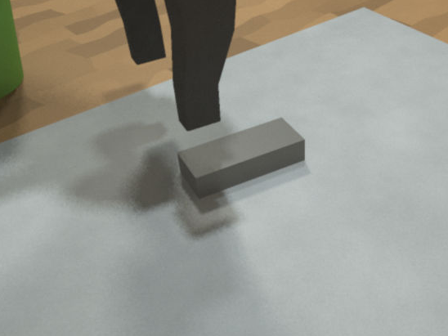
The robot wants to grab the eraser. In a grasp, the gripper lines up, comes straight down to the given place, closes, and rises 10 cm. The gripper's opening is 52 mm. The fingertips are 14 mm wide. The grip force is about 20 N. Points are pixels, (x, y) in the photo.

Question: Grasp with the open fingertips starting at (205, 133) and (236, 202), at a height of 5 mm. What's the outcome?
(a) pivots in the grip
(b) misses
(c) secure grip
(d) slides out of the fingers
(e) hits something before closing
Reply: c
